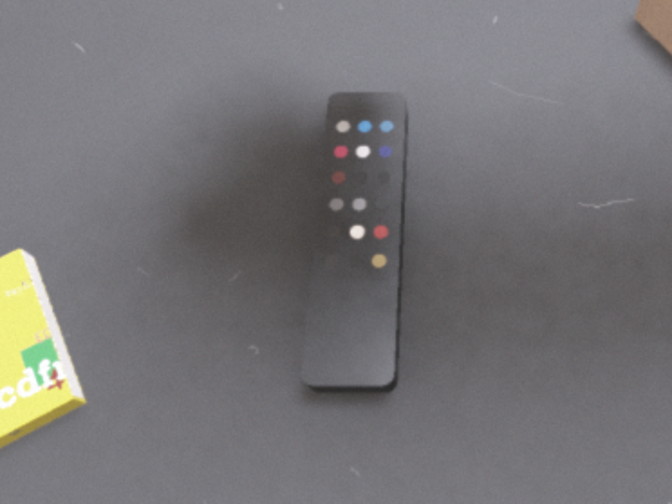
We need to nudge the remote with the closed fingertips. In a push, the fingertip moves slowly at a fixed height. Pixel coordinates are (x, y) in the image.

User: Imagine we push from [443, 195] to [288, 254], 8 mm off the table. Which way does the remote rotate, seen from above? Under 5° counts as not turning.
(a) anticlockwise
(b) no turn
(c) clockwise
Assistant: a
